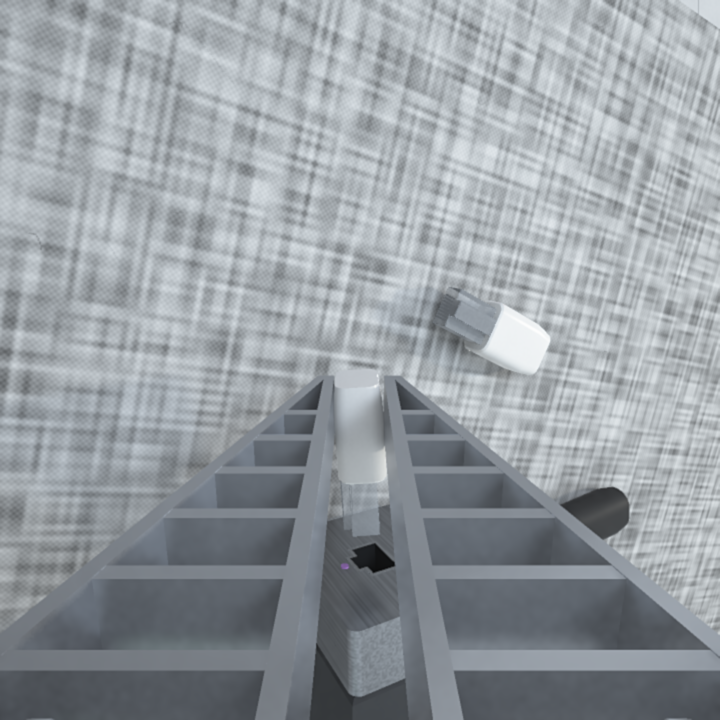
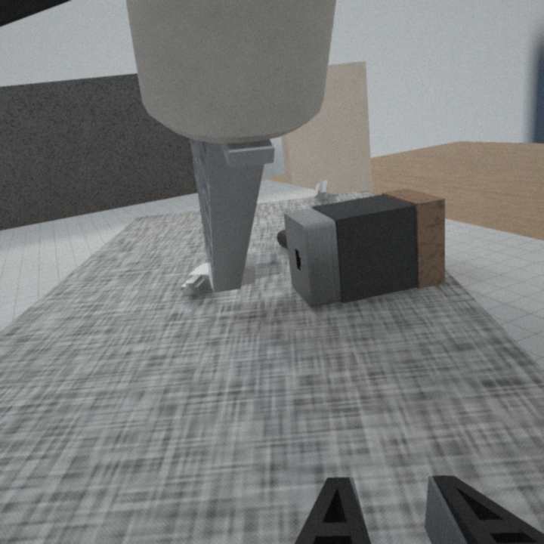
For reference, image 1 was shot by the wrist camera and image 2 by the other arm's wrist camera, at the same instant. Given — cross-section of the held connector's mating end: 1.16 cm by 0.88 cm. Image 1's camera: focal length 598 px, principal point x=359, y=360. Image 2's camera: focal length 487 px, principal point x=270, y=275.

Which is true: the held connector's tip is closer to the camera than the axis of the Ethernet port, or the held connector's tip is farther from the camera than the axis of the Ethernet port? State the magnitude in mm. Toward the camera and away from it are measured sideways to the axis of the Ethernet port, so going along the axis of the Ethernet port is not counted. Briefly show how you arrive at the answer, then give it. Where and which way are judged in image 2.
Image 2: tip at x=279, y=262, Ethernet port at x=297, y=259
Image 1: tip at x=365, y=523, Ethernet port at x=374, y=557
Let g be the gap along the axis, d the offset away from image 2's camera, and s the offset downward in image 2
s ≈ -0.6 mm
In image 2 it looks 10.3 mm out along the axis: 0.97 g + 0.25 d = 10.3
In image 1 it looks -1.9 mm across the axis (right is positive): 0.68 d - 0.73 s = -1.9
Solving: g = 11.5 mm, d = -3.4 mm
So: 3.4 mm closer

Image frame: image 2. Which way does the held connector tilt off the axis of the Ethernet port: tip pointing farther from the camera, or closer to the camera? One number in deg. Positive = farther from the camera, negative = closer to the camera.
3

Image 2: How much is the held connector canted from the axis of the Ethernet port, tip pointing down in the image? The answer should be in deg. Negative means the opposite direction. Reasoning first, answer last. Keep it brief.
Tip at x=279, y=262
30 mm back along its center line: x=225, y=273
If it were straight, that would be at x=225, y=272
The difference has a component of 0.7 px down in the image
At about 1.87 px/mm, that's 0.7 / 1.87 = 0.4 mm
Its rear end leans asin(0.4 / 30) = 1° that way, so its tip points up in the image
So: -1

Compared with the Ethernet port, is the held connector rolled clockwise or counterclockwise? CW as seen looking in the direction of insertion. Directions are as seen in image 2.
Clockwise

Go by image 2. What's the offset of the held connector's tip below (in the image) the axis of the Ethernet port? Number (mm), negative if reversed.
-0.6
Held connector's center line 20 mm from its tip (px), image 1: x=361, y=450
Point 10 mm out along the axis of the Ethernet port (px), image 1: x=373, y=523
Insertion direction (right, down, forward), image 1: [0.02, 0.97, 0.25]
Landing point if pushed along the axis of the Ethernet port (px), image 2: x=299, y=258
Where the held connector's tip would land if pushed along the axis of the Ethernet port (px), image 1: x=366, y=564

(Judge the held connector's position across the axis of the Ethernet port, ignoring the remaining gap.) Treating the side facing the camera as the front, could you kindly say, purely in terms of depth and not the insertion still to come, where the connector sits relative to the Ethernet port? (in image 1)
In front of it

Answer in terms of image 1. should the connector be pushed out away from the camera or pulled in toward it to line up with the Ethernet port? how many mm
pushed out away from the camera, 2.9 mm
